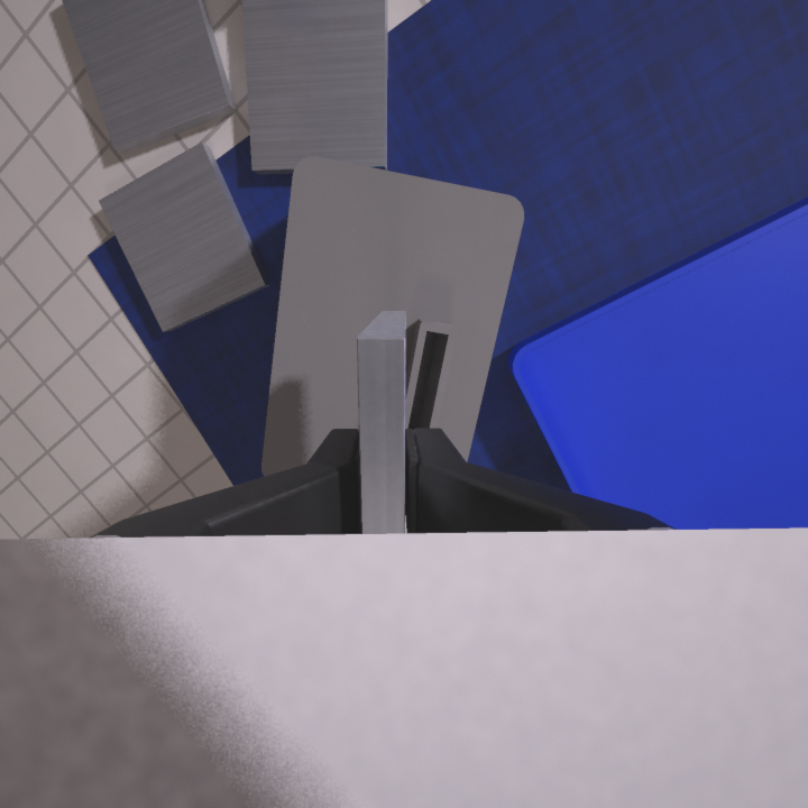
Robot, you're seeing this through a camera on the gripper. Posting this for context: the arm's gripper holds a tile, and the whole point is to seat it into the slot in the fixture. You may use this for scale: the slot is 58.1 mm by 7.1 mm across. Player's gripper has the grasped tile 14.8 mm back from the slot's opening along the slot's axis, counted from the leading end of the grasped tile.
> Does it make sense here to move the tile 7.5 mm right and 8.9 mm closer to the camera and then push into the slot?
Not yet. That move goes the wrong way. Swing the tile's back end 3° right, pivoting on its leading end. Turn it 10° clockwise, as seen from its back end. Shift the tile 7.5 mm right and 8.9 mm farther from the camera. Then slide it straight in.
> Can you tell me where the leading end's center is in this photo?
(394, 410)
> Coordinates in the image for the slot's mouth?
(420, 419)
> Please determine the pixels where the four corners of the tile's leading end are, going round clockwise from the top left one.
(382, 310), (406, 310), (405, 500), (384, 499)
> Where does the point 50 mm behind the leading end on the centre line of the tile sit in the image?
(387, 488)
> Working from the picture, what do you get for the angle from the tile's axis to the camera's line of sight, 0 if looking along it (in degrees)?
16°
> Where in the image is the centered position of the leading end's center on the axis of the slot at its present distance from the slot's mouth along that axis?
(424, 434)
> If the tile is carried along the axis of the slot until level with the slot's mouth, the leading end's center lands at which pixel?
(393, 397)
